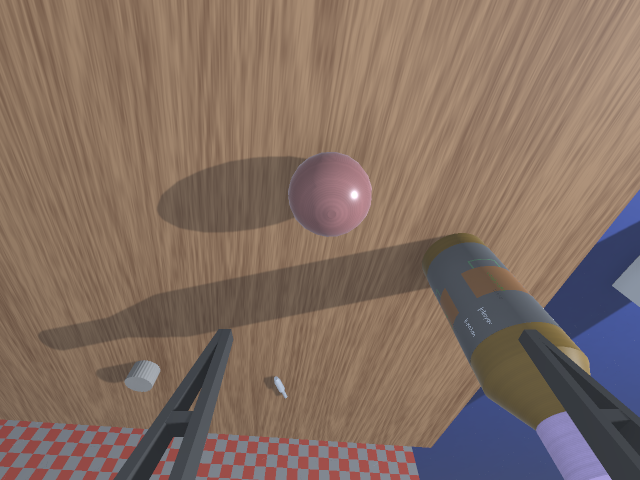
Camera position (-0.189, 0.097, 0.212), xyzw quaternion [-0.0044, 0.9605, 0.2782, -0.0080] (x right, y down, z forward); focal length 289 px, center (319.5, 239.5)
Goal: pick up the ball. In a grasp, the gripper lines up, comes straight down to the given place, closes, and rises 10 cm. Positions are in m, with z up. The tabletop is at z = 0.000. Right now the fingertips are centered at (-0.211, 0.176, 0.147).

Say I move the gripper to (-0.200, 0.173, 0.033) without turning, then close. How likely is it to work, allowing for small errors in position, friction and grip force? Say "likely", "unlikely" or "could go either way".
likely
